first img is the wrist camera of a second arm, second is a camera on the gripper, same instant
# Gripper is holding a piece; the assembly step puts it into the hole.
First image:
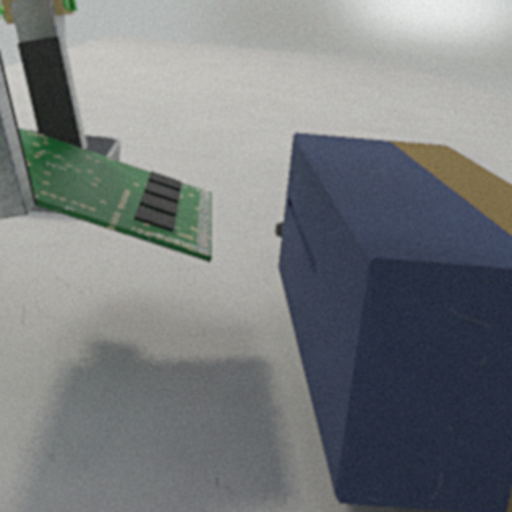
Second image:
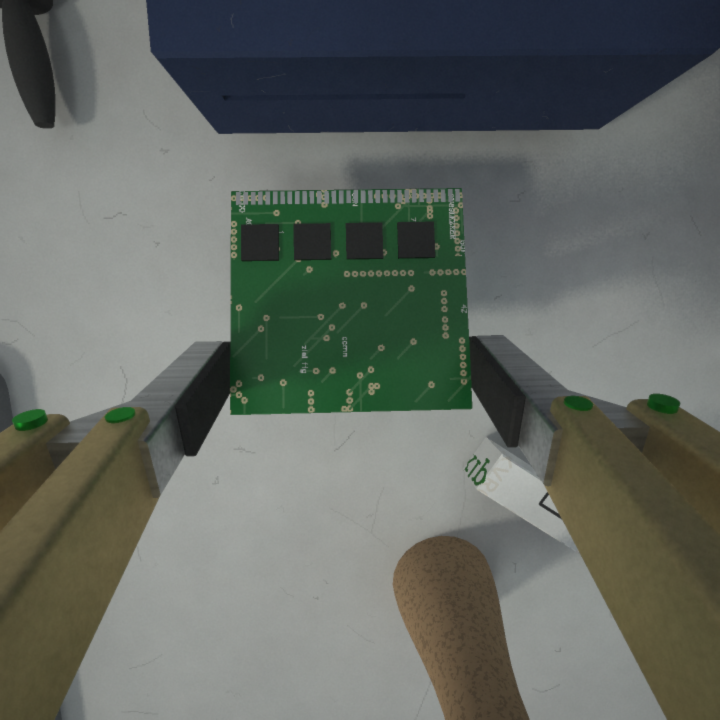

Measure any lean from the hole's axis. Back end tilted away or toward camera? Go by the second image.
toward
